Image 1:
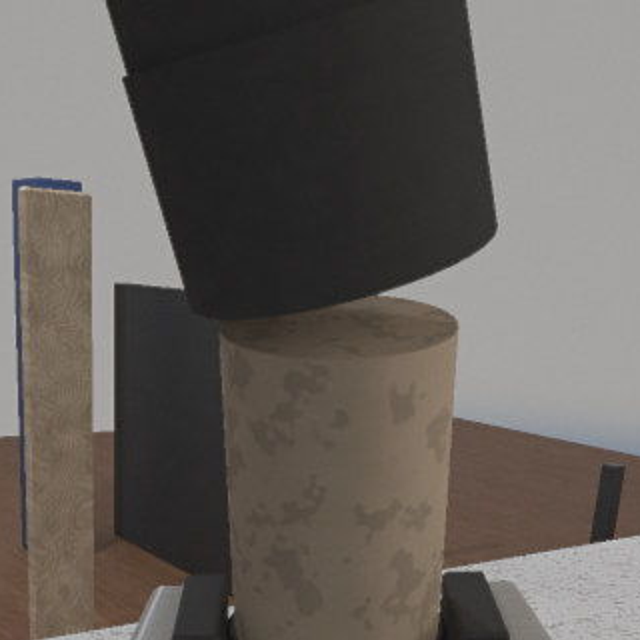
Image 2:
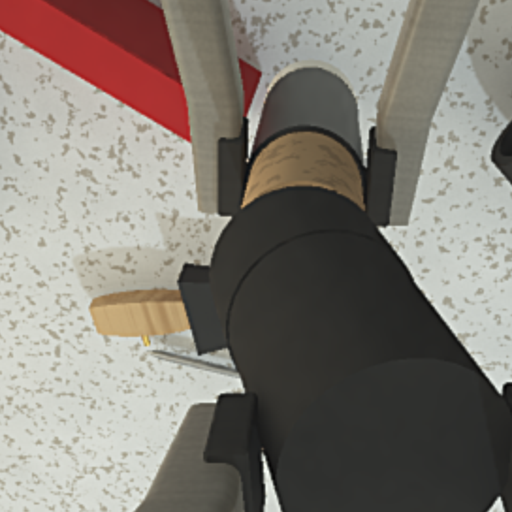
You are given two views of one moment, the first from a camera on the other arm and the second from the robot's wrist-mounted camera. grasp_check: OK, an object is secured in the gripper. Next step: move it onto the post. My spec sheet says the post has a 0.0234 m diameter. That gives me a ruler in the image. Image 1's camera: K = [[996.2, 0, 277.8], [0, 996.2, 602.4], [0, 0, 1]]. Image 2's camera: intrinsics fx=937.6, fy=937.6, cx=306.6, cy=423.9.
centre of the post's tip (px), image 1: [337, 323]
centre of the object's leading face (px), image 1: [340, 266]
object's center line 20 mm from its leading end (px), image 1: [290, 38]
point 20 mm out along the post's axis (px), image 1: [339, 94]
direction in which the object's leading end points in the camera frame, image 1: [0.25, 0.84, 0.48]
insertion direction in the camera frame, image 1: [0.02, 0.86, 0.51]
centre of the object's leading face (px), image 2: [297, 272]
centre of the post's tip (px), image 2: [301, 246]
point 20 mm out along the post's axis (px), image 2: [297, 290]
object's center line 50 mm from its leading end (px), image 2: [374, 422]
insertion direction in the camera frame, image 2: [0.02, -0.51, 0.86]
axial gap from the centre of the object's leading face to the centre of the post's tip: 4.8 mm
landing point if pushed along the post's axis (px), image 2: [298, 262]
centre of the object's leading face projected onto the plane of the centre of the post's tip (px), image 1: [339, 315]
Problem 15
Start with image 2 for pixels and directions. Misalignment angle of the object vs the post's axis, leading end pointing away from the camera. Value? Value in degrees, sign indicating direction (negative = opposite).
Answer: -1
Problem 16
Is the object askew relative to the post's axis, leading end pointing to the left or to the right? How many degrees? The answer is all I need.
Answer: left, 13 degrees
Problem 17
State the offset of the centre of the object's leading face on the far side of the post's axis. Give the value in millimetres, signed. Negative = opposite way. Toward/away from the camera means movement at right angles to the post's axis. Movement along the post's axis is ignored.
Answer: 2.8
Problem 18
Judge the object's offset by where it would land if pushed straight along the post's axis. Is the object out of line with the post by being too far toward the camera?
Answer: No
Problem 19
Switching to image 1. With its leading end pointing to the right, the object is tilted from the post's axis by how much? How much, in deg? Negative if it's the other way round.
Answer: 13
